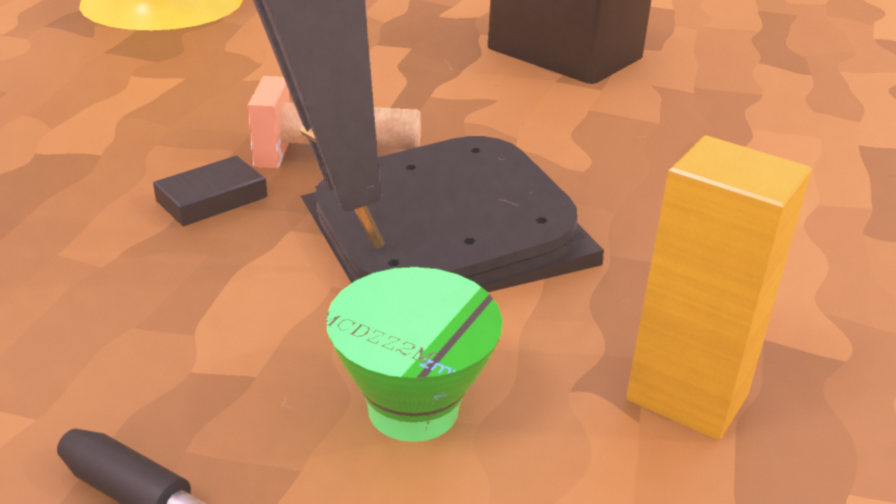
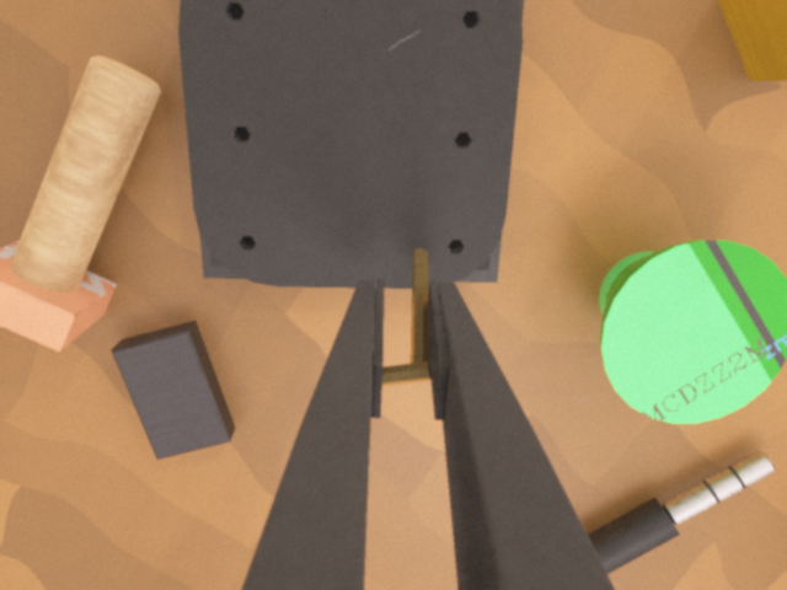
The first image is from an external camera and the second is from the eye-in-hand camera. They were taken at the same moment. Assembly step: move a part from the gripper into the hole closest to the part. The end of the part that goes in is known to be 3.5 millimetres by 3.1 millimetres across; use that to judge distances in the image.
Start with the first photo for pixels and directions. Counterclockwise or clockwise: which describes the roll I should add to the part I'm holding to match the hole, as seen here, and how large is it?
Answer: Clockwise, 13.2°.
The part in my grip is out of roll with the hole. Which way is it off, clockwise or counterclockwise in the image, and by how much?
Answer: Counterclockwise, by 13.2°.
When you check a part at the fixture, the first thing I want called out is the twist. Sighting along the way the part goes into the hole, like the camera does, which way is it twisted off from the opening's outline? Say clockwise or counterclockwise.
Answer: counterclockwise
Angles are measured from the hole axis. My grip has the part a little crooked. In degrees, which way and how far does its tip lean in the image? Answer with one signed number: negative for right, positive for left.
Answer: -16.6°
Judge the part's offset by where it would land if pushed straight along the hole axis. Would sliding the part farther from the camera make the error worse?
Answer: Yes
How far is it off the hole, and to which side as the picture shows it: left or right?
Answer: 3.7 mm to the left
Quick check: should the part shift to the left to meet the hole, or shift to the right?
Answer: It should shift to the right.
